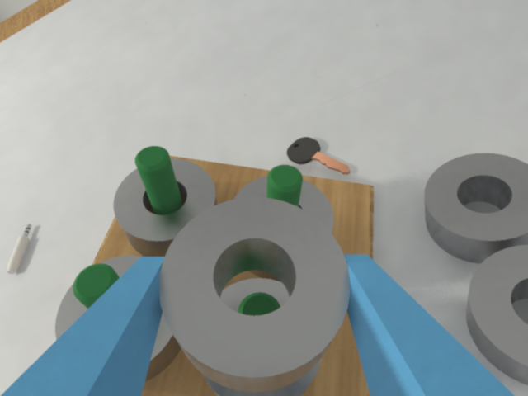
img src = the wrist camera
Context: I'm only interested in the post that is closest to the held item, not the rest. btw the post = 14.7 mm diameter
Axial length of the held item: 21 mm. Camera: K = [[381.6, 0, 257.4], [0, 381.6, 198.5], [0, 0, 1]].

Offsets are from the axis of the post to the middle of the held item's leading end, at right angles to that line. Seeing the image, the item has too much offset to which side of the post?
The left

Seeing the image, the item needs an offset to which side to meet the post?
The right
